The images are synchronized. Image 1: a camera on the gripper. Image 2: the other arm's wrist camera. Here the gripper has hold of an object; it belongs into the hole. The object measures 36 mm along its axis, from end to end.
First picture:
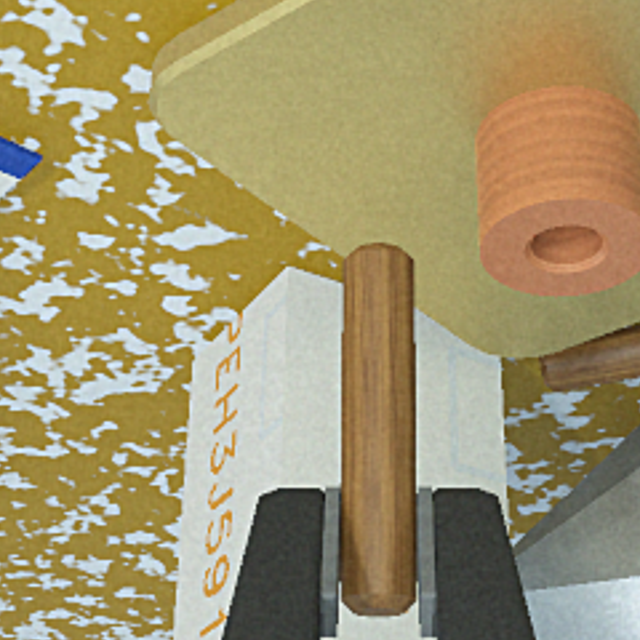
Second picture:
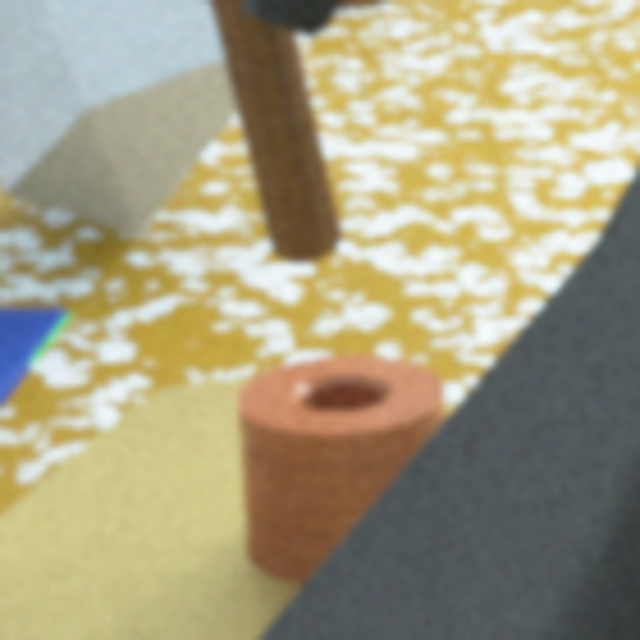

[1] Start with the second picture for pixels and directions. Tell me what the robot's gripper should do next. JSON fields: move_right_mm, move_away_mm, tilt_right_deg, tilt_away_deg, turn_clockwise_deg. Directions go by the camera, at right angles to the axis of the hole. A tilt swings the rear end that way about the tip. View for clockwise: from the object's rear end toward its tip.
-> {"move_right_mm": 2.4, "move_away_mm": -21.6, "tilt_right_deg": 10, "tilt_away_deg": 6, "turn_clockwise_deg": 0}
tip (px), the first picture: (378, 252)
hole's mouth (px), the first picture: (567, 249)
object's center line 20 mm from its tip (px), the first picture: (378, 446)
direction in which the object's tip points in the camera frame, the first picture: [0.00, -0.93, 0.36]
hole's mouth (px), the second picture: (341, 392)
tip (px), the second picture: (310, 253)
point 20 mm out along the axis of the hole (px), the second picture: (333, 180)
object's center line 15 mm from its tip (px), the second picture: (276, 112)
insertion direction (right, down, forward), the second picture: [-0.01, 0.95, 0.31]
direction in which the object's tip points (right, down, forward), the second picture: [0.15, 0.89, 0.42]
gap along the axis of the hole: 6.1 mm
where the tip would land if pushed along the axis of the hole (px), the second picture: (312, 311)
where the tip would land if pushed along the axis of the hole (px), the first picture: (378, 203)
